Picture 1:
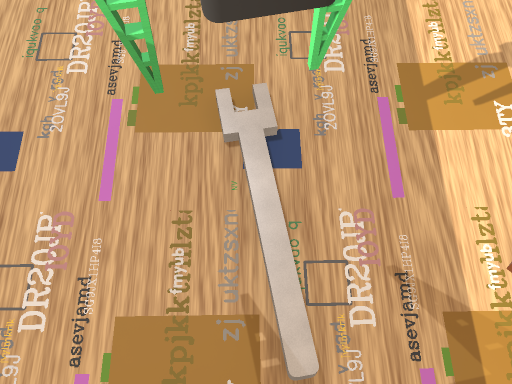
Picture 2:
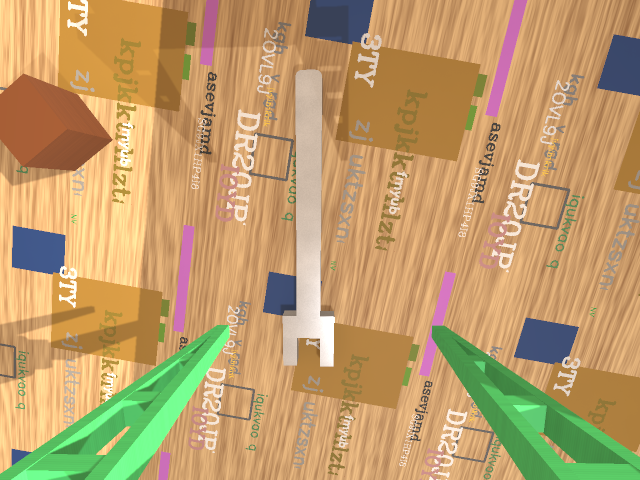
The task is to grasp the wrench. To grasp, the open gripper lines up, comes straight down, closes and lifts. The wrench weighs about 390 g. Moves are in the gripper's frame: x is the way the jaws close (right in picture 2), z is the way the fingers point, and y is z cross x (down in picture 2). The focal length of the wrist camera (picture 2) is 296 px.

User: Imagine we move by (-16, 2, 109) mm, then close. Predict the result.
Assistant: The fingers miss it, and close on air.

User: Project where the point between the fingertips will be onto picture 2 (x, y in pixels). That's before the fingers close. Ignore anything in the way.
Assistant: (307, 266)
